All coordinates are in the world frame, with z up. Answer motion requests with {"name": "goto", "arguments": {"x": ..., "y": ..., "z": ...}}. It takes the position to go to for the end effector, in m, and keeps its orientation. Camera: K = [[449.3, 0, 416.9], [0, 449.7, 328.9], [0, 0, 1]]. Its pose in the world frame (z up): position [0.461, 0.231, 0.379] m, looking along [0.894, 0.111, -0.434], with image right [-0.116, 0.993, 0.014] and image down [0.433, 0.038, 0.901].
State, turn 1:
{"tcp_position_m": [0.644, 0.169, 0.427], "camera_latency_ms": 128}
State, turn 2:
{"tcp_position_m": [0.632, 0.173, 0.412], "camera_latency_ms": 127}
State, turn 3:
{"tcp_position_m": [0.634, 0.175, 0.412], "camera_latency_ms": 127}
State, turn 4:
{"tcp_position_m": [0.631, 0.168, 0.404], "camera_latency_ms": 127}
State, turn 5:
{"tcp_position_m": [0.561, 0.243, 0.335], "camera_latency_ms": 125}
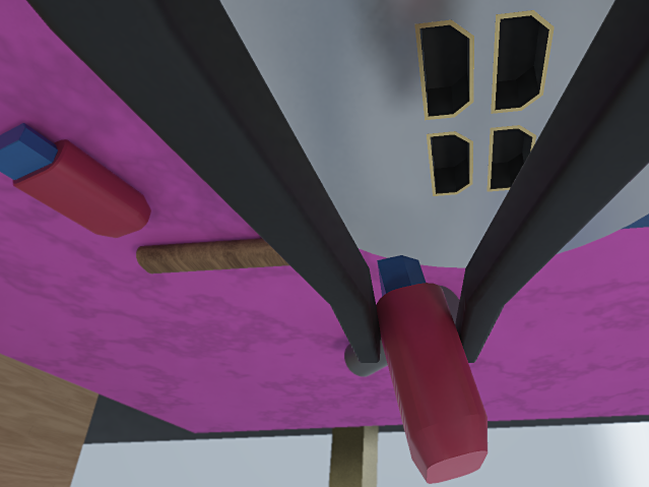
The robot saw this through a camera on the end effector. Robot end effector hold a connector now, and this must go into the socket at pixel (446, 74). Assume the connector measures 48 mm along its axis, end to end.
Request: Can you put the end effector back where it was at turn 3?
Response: {"name": "goto", "arguments": {"x": 0.634, "y": 0.175, "z": 0.412}}
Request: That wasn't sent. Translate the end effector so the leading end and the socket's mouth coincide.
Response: {"name": "goto", "arguments": {"x": 0.531, "y": 0.252, "z": 0.295}}
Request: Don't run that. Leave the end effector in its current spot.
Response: {"name": "goto", "arguments": {"x": 0.561, "y": 0.243, "z": 0.335}}
